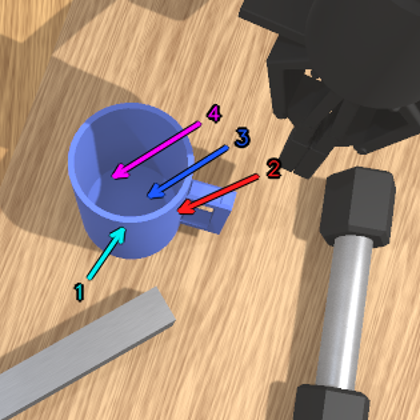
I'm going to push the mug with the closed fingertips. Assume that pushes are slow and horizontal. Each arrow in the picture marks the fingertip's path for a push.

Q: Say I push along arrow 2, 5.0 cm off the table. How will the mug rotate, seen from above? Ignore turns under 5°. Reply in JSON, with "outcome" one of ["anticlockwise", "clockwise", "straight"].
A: {"outcome": "clockwise"}
